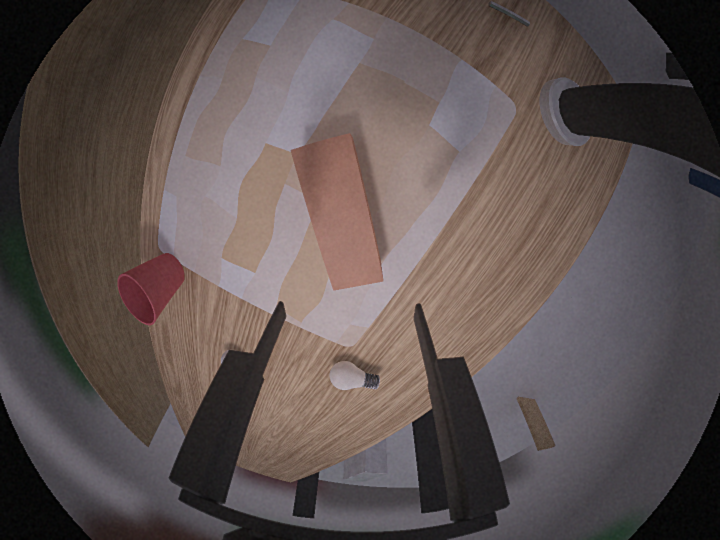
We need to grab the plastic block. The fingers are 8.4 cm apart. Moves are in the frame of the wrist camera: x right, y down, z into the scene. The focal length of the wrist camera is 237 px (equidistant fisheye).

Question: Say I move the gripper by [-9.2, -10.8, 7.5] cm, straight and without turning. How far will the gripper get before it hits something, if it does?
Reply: About 12.2 cm

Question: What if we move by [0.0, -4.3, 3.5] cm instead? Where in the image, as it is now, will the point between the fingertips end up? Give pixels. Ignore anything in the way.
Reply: [350, 247]

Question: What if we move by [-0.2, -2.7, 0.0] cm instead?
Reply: [346, 268]

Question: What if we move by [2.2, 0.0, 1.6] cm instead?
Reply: [380, 307]

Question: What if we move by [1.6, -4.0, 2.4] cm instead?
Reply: [372, 251]
